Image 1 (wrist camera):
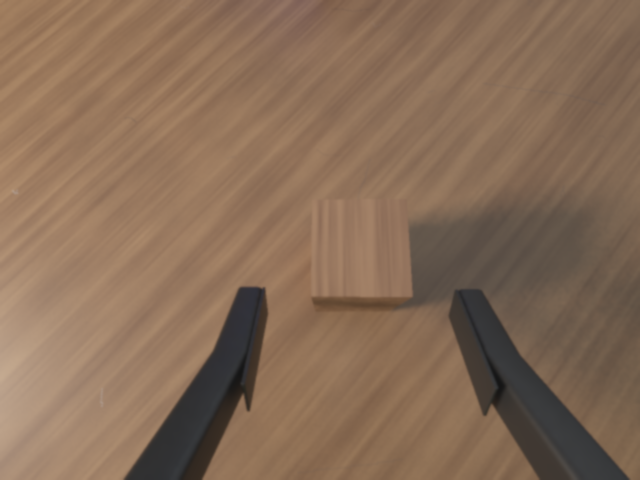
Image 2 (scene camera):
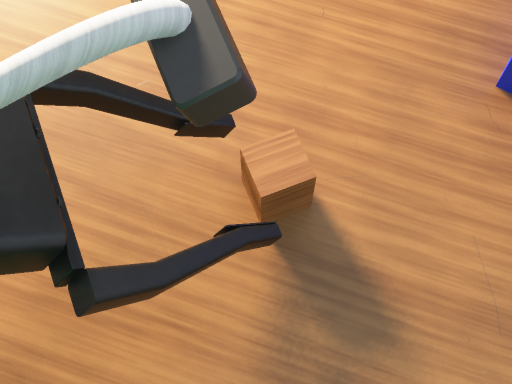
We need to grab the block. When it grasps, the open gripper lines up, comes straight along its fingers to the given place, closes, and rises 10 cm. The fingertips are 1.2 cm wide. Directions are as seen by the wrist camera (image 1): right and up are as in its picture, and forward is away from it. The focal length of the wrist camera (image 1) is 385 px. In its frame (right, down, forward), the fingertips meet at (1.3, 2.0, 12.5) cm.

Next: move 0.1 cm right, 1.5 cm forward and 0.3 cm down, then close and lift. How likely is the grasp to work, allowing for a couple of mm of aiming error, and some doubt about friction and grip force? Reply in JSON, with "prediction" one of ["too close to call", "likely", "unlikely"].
{"prediction": "likely"}

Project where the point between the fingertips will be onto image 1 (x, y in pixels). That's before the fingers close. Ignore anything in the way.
(356, 303)
